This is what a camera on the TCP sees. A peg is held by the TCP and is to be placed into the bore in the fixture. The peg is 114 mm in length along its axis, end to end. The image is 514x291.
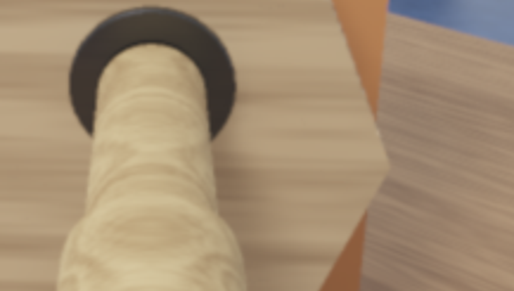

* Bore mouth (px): (152,89)
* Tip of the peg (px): (151,94)
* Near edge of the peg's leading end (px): (156,45)
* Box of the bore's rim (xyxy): [99, 40, 204, 136]
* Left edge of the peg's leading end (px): (98,90)
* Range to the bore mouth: 22.9 cm
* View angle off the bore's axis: 24°
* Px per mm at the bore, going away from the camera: 4.3
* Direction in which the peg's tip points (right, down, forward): [0.00, -0.43, 0.90]
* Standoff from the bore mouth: 2.4 mm
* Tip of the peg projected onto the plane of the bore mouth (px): (152,89)
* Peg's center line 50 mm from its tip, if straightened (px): (139,218)
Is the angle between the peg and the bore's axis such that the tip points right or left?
Left
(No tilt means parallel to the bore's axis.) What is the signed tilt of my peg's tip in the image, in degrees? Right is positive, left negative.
-2°
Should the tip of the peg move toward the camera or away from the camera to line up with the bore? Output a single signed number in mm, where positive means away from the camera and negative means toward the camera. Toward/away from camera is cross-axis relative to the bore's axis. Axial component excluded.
-0.1
